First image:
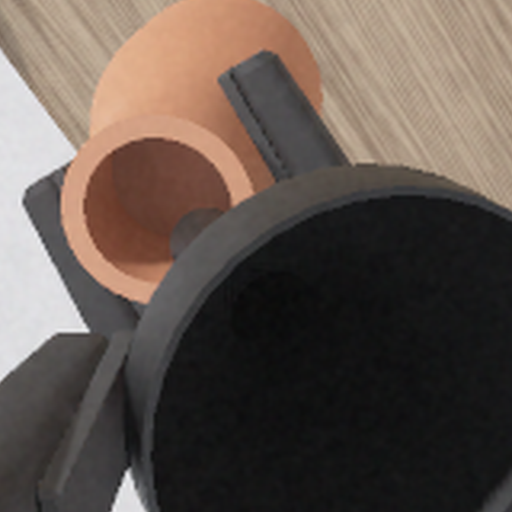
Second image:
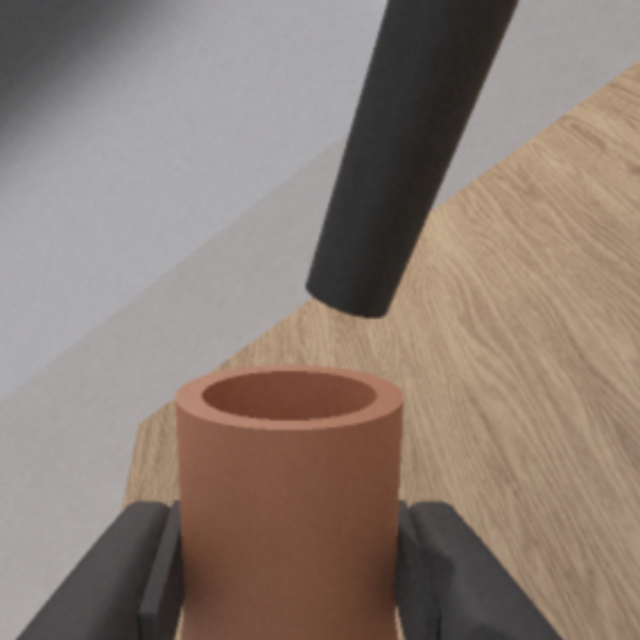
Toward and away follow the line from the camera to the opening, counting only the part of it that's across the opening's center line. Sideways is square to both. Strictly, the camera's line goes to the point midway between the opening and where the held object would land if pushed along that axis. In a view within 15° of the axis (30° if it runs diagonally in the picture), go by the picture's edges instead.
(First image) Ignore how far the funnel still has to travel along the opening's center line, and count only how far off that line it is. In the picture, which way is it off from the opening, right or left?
right
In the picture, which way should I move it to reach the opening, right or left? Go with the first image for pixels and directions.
left
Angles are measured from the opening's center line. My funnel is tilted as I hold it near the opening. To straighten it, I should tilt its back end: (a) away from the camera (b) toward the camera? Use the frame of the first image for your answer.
a
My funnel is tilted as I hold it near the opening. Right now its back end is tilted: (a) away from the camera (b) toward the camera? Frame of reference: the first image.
b
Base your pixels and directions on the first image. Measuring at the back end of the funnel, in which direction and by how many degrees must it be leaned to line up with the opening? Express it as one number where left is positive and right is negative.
+17°
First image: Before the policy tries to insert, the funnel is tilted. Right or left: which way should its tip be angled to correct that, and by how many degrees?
Right, 17 degrees
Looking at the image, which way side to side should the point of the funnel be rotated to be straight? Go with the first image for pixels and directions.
Right
